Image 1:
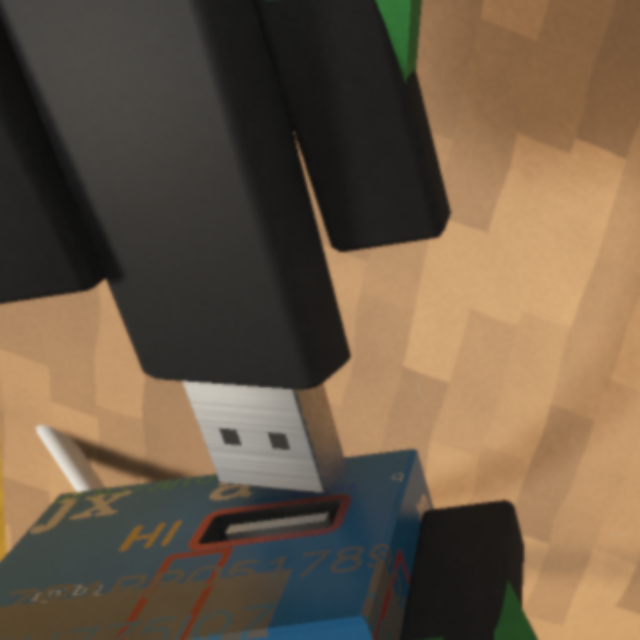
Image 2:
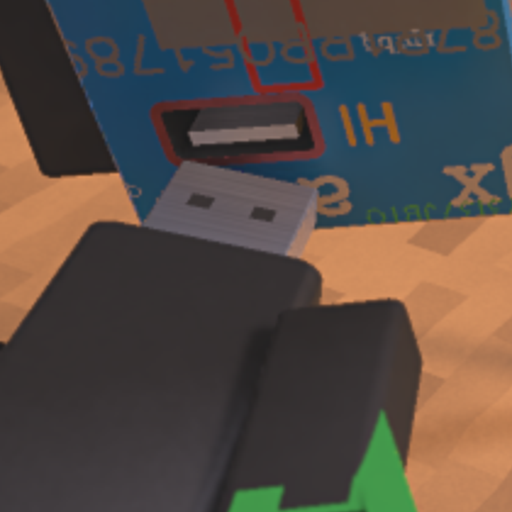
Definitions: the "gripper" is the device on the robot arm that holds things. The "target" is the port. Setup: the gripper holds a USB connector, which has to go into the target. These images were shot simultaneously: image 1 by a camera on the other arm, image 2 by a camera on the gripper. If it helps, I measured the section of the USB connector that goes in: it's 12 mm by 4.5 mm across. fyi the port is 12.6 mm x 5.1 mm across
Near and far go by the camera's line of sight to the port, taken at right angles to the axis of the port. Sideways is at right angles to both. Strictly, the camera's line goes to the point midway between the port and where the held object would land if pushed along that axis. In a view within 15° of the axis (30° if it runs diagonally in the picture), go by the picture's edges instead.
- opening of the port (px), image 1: (271, 521)
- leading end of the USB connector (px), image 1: (284, 476)
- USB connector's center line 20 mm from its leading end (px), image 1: (222, 287)
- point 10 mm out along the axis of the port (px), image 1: (235, 431)
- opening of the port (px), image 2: (238, 130)
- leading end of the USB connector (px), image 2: (250, 193)
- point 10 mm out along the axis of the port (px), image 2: (209, 192)
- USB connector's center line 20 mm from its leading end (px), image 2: (175, 330)
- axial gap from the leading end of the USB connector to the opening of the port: 1.6 mm
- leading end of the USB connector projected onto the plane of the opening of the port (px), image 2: (254, 183)
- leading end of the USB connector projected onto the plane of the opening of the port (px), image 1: (289, 490)
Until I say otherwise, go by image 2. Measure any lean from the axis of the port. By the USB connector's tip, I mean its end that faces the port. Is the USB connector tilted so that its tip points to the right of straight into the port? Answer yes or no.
yes
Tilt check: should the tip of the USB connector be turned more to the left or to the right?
left
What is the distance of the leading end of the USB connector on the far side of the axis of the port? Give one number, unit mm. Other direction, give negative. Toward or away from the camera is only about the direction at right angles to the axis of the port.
4.8
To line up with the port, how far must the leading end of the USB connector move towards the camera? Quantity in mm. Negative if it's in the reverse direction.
4.8
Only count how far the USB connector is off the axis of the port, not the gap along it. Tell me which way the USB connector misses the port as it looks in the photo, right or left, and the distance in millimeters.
Right, 3.1 millimeters
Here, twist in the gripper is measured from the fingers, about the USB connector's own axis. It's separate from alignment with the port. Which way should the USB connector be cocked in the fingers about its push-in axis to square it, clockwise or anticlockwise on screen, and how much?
anticlockwise, 20°
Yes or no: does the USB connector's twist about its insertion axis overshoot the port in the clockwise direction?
Yes
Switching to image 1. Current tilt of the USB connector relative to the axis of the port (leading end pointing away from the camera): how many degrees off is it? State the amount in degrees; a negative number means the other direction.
2
